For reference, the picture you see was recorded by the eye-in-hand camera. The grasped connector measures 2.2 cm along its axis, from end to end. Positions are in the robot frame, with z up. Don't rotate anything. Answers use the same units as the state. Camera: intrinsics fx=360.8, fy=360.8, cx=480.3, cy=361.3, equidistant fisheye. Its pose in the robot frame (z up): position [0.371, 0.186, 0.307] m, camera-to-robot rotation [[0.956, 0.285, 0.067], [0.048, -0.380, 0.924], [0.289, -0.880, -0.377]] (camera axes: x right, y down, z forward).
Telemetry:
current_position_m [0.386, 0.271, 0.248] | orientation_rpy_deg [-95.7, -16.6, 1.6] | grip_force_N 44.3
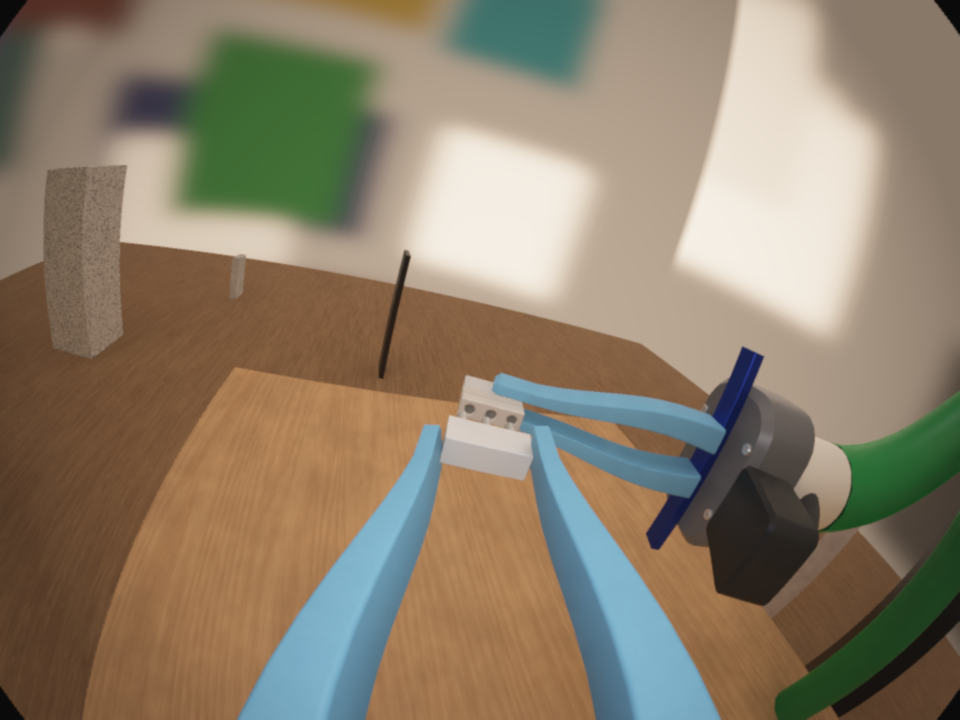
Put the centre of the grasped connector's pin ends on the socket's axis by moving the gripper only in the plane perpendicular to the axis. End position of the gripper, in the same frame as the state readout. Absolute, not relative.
[0.389, 0.271, 0.245]
